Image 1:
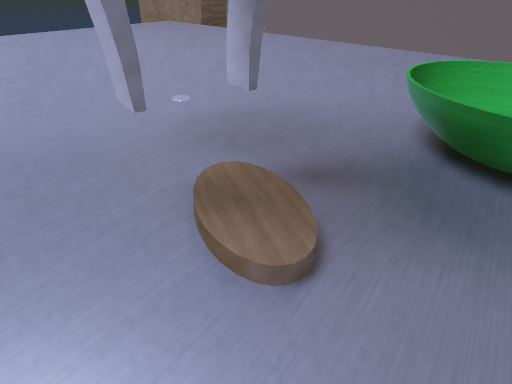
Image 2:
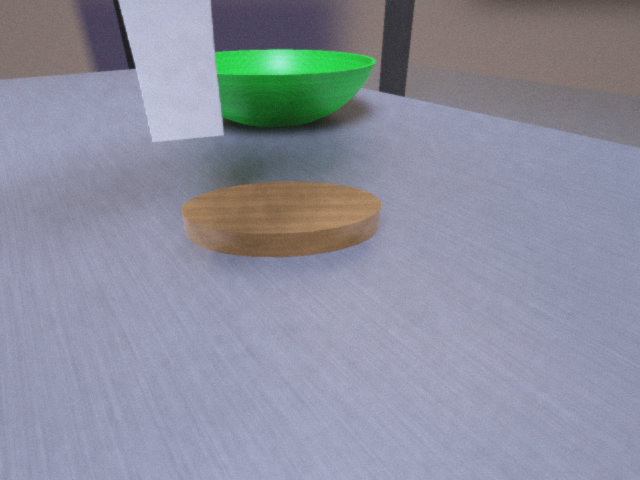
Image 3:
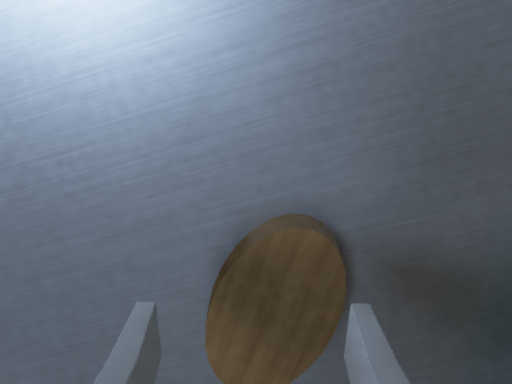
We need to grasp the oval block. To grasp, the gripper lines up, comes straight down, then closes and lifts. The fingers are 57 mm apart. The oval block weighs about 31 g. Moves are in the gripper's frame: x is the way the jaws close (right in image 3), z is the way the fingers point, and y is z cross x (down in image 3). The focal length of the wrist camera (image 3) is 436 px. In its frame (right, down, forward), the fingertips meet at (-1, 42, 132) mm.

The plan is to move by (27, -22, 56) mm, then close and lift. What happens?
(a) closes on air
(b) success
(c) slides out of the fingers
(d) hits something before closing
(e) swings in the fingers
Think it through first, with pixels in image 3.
Open fingertips: (250, 185) and (394, 187)
Their height above the table: 4 mm
Way in: clear.
Between the pads: nothing. They close 4 mm to the side of it.
Answer: a

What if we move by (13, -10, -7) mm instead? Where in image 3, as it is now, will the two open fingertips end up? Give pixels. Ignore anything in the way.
(198, 321) and (403, 323)

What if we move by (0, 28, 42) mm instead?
(185, 309) and (321, 310)

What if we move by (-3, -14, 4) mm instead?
(148, 284) and (340, 285)

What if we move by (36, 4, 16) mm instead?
(274, 304) and (441, 305)

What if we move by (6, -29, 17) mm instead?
(182, 217) and (366, 218)
